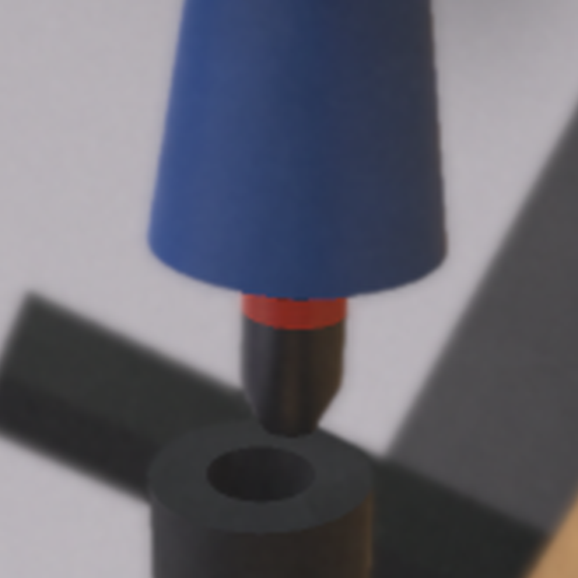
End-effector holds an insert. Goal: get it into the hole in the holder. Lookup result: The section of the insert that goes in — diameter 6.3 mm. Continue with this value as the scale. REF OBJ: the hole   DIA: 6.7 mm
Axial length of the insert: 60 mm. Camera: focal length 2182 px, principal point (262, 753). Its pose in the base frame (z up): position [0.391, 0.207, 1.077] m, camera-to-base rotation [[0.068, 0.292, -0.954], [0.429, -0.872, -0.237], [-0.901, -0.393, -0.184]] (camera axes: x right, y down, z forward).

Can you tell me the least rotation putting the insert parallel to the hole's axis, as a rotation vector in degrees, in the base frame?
[2, 1, -4]
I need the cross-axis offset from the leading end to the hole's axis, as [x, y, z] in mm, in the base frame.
[-1.7, -0.1, 1.7]
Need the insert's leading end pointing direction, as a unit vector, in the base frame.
[-0.29, -0.87, -0.40]
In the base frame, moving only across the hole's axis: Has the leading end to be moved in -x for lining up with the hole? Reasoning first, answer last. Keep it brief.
Move right ≈ -1.7 mm, along [0.07, 0.42, -0.90]
Move away from the camera ≈ 1.6 mm, along [-0.93, 0.34, 0.09]
x: -1.7 × 0.07 + 1.6 × -0.93 = -1.6 mm
So: yes
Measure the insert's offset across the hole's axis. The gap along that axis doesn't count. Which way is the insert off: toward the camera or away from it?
Toward the camera, 1.6 mm.
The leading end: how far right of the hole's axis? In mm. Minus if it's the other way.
1.7
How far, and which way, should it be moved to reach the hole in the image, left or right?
1.7 mm left
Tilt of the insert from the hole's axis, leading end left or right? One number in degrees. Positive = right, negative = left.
-2
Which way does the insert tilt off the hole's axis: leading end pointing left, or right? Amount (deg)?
2° left
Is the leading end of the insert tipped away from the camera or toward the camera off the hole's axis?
toward
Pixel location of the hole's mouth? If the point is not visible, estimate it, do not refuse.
(260, 473)
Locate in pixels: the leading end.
(288, 424)
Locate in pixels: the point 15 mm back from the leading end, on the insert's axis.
(300, 179)
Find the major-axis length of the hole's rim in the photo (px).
108
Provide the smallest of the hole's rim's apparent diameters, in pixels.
55
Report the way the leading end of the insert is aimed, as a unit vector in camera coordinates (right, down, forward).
[-0.04, 0.83, 0.55]
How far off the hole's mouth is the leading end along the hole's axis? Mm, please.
4.3 mm
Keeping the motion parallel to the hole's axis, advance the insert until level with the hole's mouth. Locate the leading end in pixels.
(288, 487)
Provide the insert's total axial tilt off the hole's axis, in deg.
4
